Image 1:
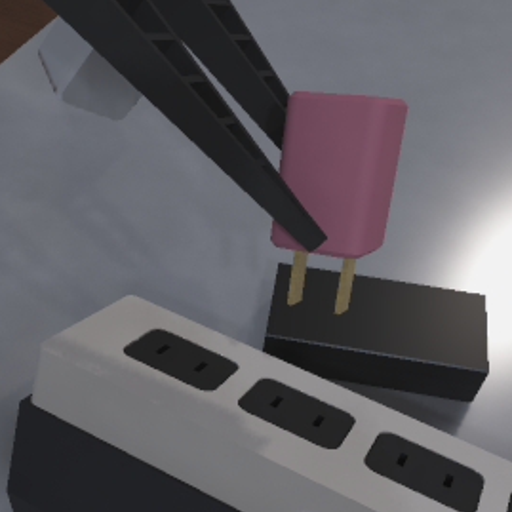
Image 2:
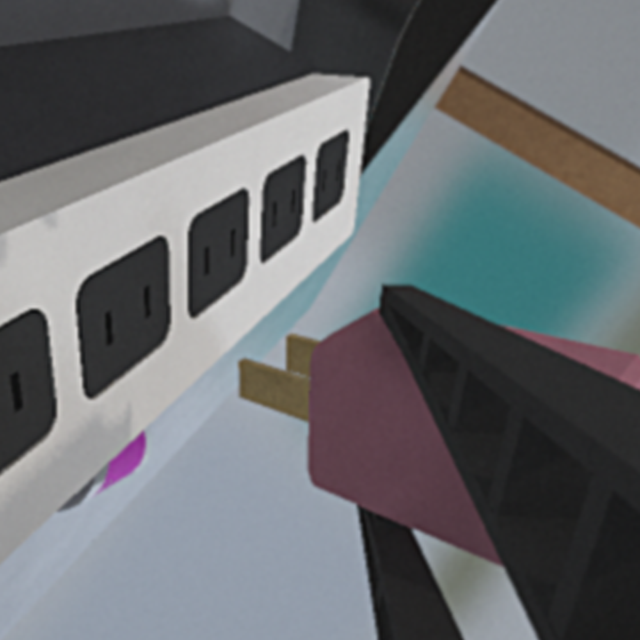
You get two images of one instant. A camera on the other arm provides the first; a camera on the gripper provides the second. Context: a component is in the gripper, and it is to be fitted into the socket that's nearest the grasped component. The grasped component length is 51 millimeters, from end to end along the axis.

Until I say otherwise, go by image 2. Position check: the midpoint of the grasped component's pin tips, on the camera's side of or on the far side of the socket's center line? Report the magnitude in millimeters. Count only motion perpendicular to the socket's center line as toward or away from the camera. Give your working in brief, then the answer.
Image 2: leading end at (264, 363), socket at (128, 314)
Image 1: leading end at (317, 307), socket at (297, 411)
Let g be the gap along the axis, d the offset away from image 2's camera, and s the offset downward in image 2
s ≈ 2.2 mm
In image 2 it looks 23.2 mm out along the axis: 0.85 g + 0.52 d - 0.01 s = 23.2
In image 1 it looks 26.8 mm out along the axis: 0.88 g - 0.31 d - 0.37 s = 26.8
Solving: g = 29.9 mm, d = -4.2 mm
Answer: camera's side, 4.2 mm

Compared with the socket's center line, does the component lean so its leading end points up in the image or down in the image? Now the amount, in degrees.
up, 2 degrees

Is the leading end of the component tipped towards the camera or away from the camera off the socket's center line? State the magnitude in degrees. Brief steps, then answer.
If it were straight, the component would be seen about 70° from end-on
It's seen about 57° from end-on
Its tail end leans 70 - 57 = 13° towards the camera, so its leading end points away from the camera
Answer: away, 13 degrees

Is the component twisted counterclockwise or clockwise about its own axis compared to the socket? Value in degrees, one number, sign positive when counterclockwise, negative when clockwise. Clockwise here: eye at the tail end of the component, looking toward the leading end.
-4

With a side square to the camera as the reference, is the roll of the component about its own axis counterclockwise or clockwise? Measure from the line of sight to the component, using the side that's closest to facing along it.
counterclockwise
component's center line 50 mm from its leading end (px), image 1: (349, 98)
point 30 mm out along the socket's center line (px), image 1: (334, 315)
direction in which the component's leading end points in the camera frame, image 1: [-0.07, 0.92, 0.39]
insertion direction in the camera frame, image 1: [-0.22, 0.81, 0.54]
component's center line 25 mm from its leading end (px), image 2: (408, 408)
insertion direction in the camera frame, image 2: [-0.87, -0.22, 0.44]
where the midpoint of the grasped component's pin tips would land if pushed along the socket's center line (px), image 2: (113, 323)
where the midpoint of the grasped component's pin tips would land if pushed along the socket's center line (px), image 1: (281, 403)
